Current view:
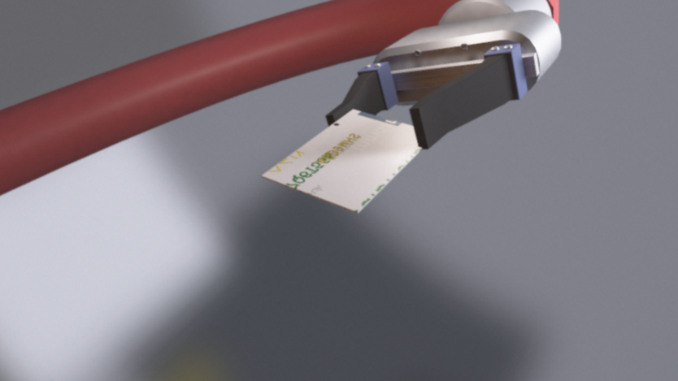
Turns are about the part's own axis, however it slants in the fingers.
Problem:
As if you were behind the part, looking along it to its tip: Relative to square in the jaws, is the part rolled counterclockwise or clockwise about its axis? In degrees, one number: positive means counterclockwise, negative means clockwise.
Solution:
19
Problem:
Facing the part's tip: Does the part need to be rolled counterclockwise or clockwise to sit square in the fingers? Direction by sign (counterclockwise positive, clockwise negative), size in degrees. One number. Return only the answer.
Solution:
19
